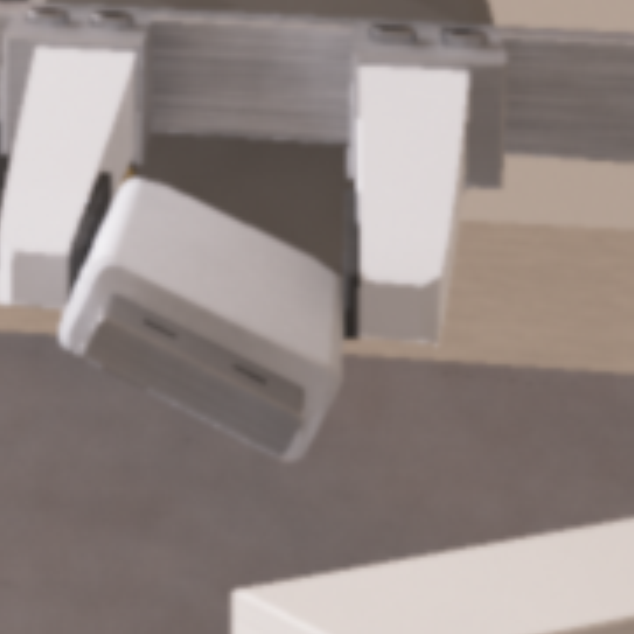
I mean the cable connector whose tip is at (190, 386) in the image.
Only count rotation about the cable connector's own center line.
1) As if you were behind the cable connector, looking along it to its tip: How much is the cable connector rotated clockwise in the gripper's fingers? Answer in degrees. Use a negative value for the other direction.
-23
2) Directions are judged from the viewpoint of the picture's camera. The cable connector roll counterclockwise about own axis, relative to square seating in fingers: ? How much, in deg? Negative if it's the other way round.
-23
